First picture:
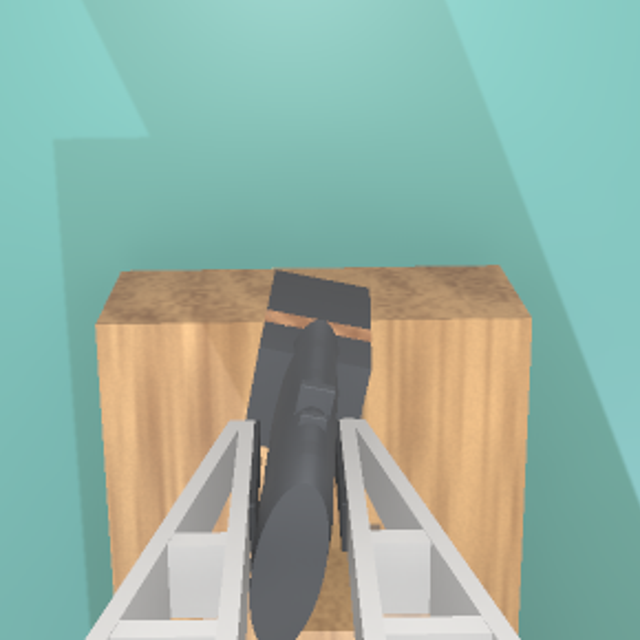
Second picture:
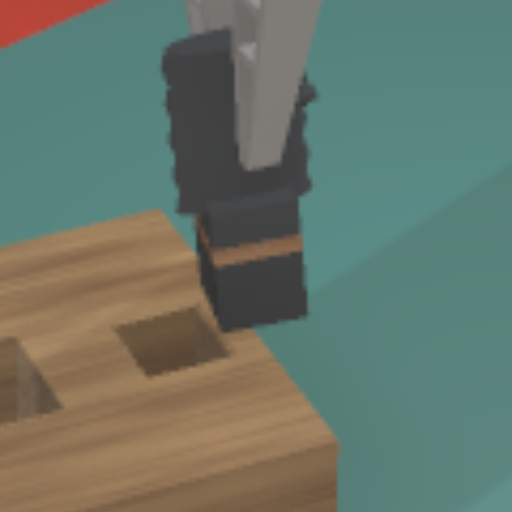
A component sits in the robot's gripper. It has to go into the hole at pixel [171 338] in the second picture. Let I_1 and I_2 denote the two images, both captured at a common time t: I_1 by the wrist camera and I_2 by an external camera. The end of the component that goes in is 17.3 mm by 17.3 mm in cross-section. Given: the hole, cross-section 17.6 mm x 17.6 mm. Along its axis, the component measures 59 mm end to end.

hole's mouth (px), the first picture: (316, 397)
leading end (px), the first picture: (314, 318)
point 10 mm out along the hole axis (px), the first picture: (318, 427)
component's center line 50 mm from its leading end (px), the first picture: (294, 516)
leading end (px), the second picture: (254, 303)
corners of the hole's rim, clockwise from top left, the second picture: (111, 323), (194, 302), (232, 353), (148, 374)
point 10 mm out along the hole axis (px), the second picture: (171, 295)
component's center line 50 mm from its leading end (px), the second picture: (233, 79)
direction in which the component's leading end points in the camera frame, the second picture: [0.12, 0.91, 0.41]
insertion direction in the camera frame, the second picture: [0.03, 0.89, 0.46]
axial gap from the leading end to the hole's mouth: 3.0 mm
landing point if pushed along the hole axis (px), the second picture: (254, 315)
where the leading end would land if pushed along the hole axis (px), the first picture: (313, 311)

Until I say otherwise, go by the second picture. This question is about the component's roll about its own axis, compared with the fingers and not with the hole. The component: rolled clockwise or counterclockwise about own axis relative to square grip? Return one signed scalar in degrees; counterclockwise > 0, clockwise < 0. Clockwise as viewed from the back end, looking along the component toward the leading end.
-11

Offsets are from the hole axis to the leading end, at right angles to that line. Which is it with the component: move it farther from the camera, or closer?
Move it closer to the camera, 7.9 mm.

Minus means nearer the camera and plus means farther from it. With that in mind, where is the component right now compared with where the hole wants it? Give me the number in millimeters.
+7.9 mm

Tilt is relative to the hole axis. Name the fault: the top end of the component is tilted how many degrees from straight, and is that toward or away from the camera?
3 degrees away from the camera

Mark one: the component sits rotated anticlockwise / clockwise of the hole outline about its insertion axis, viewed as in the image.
clockwise

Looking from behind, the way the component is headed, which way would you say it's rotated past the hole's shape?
Clockwise.

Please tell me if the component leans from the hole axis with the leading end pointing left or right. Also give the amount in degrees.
right, 5°

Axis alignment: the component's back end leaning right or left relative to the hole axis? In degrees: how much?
left, 5°

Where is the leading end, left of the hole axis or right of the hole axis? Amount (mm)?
right, 15.9 mm

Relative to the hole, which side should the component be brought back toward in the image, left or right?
Left
